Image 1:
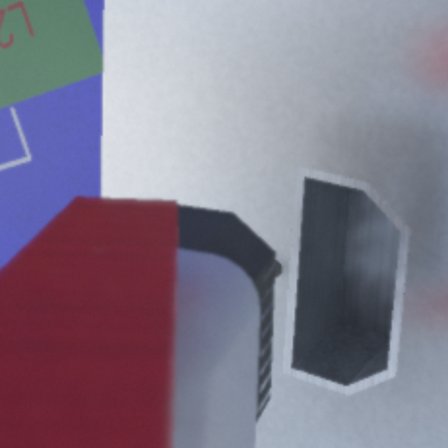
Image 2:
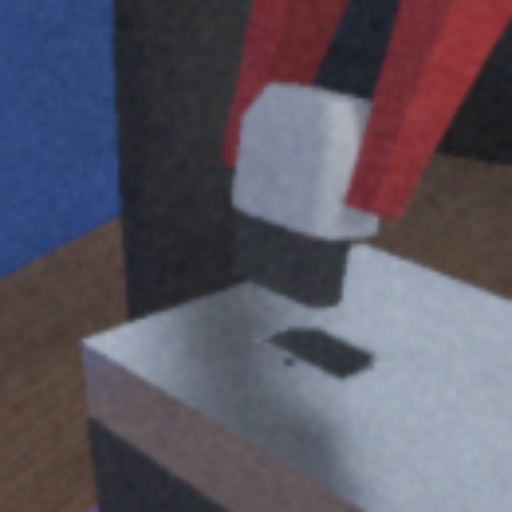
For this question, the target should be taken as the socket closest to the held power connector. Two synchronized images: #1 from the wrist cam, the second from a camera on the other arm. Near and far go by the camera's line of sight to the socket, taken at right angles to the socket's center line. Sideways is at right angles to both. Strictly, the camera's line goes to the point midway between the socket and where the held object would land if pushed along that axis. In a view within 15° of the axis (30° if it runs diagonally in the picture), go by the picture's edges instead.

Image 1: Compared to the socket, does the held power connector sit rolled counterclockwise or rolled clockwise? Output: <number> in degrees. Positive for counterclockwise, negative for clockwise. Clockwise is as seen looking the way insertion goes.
1.0
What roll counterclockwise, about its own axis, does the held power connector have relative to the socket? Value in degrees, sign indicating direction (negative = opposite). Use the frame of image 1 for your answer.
1.0
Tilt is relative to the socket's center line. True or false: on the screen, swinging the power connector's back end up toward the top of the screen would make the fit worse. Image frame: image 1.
False
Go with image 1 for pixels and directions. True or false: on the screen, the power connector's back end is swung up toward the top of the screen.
False
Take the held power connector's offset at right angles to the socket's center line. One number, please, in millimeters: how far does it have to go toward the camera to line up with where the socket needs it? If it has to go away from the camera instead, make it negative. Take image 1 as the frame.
+3.4 mm
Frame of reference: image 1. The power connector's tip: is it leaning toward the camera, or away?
away
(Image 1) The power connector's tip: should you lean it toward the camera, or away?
toward
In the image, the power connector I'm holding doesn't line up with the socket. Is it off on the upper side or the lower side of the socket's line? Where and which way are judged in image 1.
upper
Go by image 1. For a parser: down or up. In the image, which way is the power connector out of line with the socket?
up
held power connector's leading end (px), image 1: (221, 315)
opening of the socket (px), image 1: (344, 287)
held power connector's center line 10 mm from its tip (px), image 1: (180, 370)
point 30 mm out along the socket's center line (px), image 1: (182, 433)
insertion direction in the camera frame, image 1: [0.46, -0.20, 0.87]
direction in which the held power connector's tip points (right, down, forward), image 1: [0.28, -0.24, 0.93]
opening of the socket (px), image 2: (322, 350)
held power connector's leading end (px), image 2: (292, 288)
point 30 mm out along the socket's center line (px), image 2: (322, 195)
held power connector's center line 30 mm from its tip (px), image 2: (317, 121)
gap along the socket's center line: 13.8 mm
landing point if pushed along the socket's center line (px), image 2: (292, 358)
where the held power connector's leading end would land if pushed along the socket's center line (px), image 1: (290, 263)
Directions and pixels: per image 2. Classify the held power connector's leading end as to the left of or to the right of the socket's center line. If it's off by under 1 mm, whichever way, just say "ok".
left
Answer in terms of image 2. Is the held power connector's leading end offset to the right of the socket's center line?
no
